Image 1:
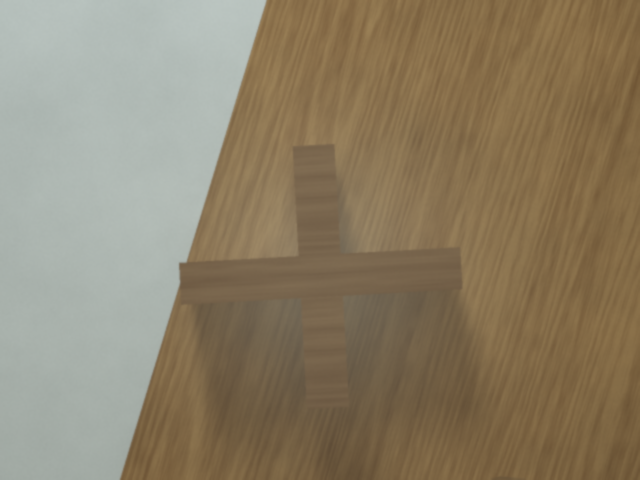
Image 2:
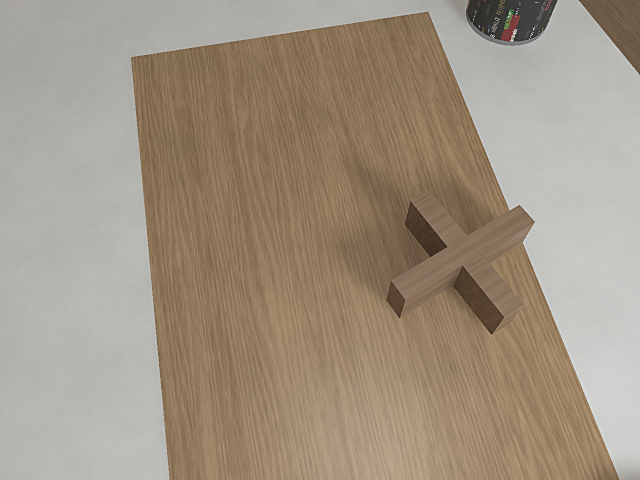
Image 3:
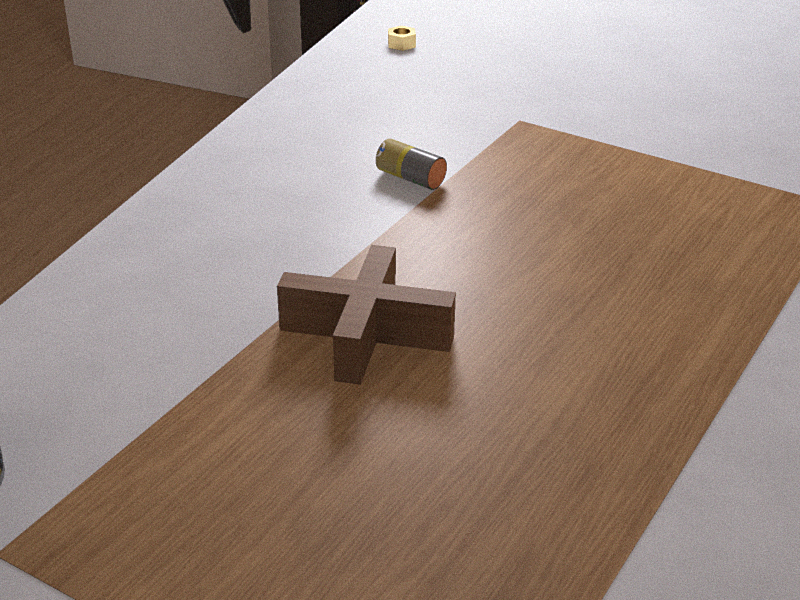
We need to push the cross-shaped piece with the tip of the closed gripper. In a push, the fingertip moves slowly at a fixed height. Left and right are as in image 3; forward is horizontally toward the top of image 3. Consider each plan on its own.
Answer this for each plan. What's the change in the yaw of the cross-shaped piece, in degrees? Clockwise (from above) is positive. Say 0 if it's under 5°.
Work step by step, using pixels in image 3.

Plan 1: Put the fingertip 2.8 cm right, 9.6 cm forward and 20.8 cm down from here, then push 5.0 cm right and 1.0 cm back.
Center of mass: [366, 311]
Path: [321, 271] to [396, 279]
Looking along the push, its line passes 4.6 cm left of the center of mass.
Pushing on the left turns it clockwise.
Answer: 23

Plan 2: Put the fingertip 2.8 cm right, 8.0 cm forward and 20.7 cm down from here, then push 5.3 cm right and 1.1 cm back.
Center of mass: [366, 311]
Path: [321, 283] to [403, 293]
Looking along the push, its line passes 3.1 cm left of the center of mass.
Pushing on the left turns it clockwise.
Answer: 31
